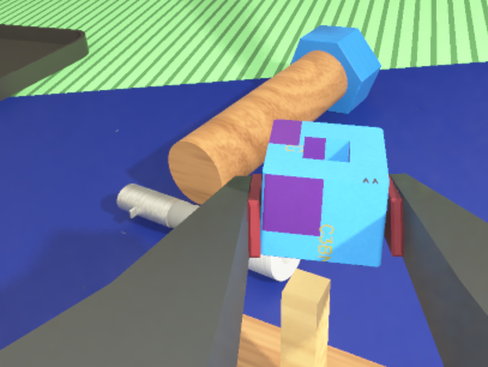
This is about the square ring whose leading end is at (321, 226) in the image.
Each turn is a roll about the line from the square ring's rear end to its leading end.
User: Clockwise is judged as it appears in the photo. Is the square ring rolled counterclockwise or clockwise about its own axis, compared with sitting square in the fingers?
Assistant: Clockwise

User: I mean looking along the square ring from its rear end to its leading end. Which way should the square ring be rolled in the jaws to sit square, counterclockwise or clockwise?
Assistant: Counterclockwise
